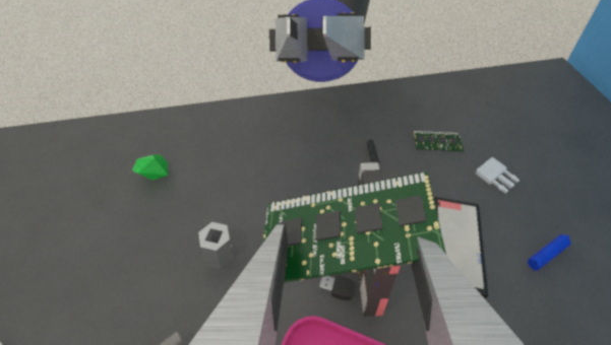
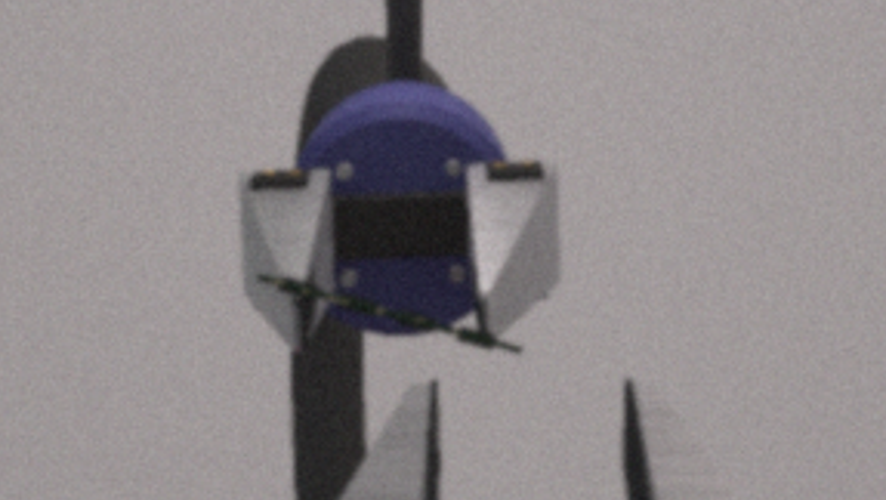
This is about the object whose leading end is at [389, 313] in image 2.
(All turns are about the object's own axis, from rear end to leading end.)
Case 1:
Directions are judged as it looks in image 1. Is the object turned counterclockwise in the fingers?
Yes
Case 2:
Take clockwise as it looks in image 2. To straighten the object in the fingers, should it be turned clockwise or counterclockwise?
Counterclockwise
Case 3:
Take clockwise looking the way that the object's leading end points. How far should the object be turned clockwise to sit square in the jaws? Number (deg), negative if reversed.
17
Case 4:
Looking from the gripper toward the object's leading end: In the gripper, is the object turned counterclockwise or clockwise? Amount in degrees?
17° counterclockwise
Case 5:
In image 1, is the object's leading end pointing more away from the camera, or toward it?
Away
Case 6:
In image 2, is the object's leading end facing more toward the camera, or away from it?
Toward
